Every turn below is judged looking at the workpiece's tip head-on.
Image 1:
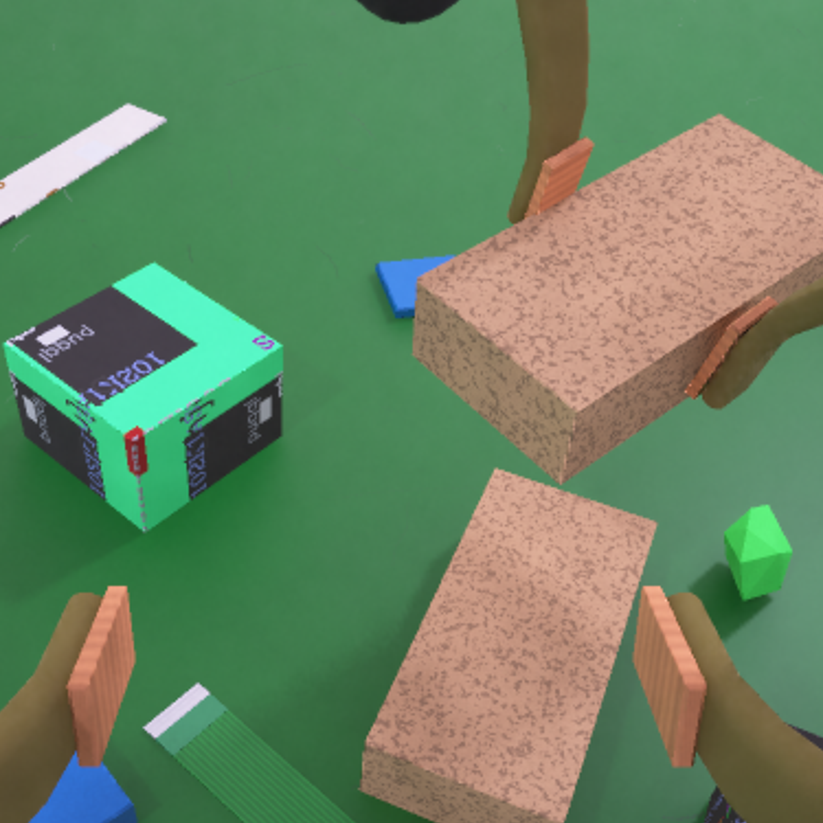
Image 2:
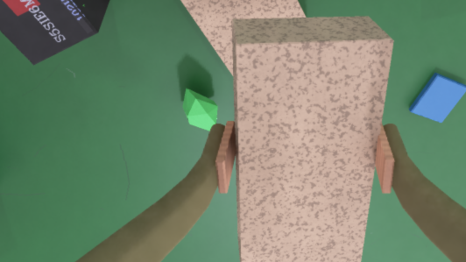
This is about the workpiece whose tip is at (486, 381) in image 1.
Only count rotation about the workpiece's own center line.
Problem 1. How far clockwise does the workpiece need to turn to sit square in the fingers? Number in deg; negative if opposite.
11
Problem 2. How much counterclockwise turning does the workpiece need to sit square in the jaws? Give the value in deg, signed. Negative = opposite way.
-11
